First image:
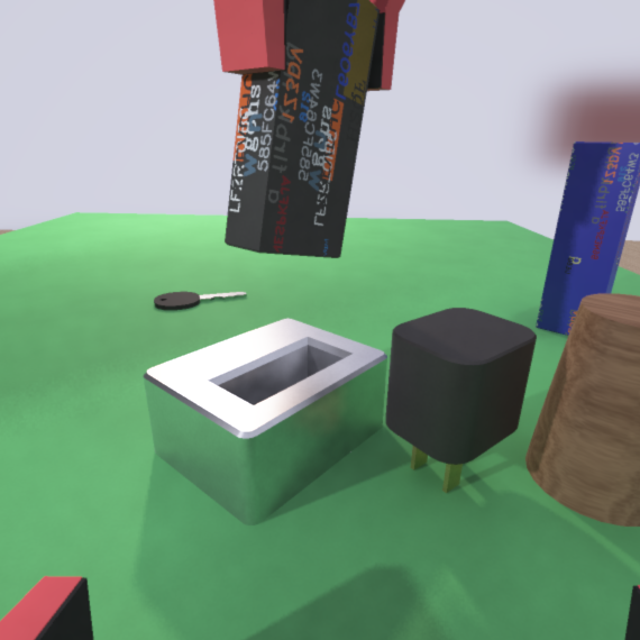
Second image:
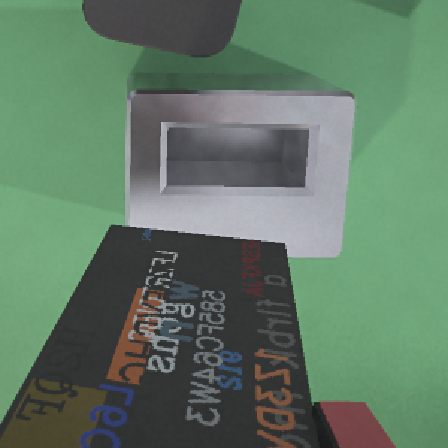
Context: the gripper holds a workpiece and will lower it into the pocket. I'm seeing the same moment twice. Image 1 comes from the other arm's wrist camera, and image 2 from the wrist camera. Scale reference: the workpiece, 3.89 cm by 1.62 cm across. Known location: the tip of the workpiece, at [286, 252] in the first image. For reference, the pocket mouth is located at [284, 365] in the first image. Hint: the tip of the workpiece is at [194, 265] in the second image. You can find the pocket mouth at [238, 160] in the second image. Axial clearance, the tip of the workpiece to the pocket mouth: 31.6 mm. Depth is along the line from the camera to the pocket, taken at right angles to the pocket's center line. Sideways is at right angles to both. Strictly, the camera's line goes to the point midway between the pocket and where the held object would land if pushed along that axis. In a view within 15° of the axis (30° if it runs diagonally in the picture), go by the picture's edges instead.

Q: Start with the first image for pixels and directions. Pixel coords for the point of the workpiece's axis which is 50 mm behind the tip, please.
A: [307, 92]
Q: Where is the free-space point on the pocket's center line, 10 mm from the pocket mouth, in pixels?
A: [284, 337]
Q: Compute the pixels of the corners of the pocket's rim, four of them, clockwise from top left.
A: [215, 379], [307, 339], [345, 353], [254, 400]
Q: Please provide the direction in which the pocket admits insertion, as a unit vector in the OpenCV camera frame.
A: [-0.03, 0.93, 0.37]
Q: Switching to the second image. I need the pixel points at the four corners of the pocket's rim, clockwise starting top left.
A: [168, 129], [311, 131], [307, 189], [166, 188]
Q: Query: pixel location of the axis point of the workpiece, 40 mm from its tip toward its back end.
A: [172, 391]
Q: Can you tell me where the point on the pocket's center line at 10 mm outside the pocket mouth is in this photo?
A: [246, 172]
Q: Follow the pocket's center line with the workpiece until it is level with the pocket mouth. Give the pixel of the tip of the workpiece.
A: [179, 208]
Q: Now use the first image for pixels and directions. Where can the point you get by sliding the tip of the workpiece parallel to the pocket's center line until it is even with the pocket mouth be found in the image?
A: [287, 338]
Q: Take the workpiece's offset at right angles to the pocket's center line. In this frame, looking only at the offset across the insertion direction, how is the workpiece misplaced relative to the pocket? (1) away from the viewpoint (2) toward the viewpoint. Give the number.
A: 1
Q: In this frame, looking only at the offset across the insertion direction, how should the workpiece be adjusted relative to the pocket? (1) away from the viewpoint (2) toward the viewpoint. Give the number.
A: 2
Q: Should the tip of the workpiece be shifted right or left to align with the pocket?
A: left
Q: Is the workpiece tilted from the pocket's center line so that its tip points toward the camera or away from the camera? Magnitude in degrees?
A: toward, 9°
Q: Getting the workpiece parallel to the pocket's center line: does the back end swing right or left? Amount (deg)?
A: left, 9°
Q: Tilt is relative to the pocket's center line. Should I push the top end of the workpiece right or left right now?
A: Left
